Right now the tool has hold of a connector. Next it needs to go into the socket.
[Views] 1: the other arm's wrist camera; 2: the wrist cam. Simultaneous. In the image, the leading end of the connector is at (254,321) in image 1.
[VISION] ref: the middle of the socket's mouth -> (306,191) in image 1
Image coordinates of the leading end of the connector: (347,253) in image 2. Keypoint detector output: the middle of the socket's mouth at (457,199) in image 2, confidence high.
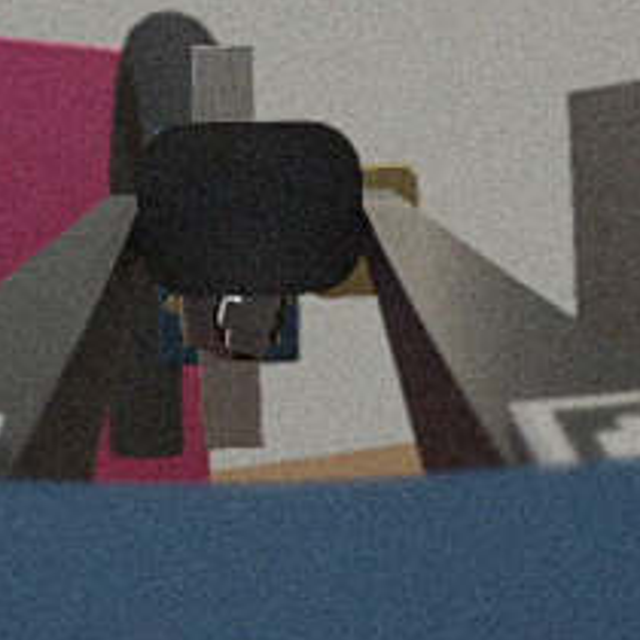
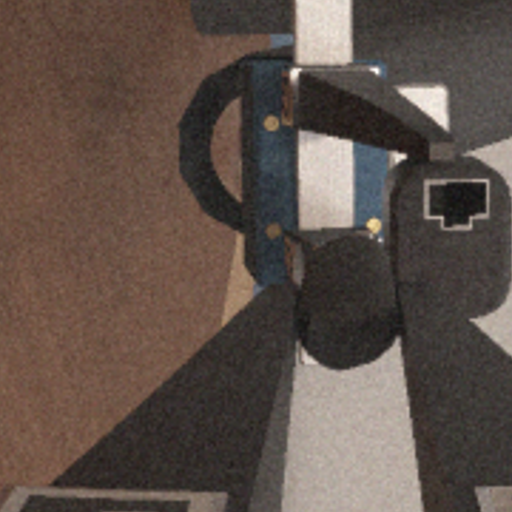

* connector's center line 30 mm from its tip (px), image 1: (246,300)
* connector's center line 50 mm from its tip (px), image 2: (348,327)

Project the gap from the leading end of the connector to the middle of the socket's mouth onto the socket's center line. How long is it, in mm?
Hard to tell from this far: roughly 6 to 26 mm. A closer look would settle it.
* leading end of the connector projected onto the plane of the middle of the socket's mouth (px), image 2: (345,244)
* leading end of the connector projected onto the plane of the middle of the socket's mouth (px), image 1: (255,331)

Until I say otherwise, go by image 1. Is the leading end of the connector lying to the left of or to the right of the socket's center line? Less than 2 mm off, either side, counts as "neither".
left

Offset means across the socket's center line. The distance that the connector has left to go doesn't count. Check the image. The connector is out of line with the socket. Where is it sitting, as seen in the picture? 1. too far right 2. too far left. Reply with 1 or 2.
2

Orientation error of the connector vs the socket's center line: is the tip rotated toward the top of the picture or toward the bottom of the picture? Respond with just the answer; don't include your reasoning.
up

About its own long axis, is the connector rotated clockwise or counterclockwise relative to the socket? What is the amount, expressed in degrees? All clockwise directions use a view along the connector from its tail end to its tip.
counterclockwise, 17°

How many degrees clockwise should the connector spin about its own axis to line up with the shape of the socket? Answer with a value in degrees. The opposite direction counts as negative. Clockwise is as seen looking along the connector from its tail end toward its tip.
17

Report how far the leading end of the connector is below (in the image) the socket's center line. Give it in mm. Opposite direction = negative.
22.9

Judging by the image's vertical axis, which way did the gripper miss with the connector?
Down
